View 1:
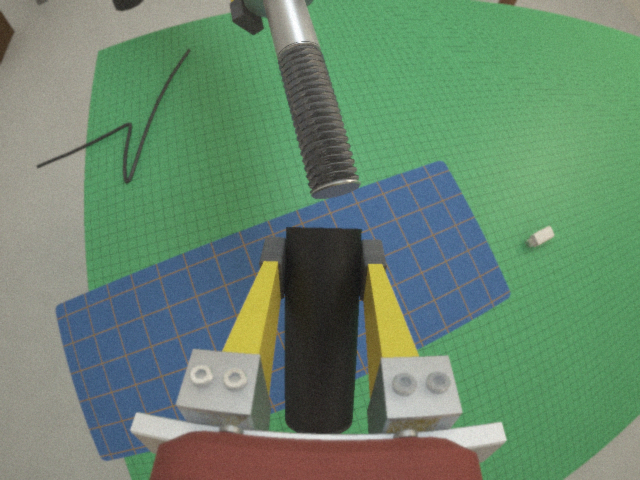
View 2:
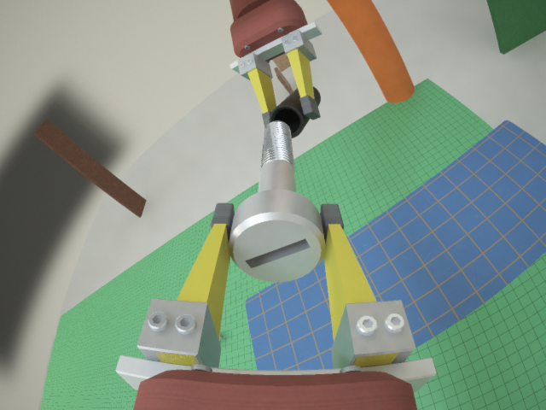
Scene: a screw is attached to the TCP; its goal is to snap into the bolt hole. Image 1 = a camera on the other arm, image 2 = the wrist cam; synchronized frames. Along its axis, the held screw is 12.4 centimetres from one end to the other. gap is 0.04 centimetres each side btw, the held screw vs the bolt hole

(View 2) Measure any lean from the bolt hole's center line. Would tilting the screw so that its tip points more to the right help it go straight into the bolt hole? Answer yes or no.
yes

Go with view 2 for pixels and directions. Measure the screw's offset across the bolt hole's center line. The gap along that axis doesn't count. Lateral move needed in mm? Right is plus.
3 mm

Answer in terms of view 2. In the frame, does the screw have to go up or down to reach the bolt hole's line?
It has to go up in the frame.

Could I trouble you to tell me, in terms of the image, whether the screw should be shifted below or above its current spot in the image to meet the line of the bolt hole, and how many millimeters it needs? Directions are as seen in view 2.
Above, 4 mm

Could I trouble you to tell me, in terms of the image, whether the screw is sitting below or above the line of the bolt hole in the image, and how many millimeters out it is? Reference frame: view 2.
Below, 4 mm
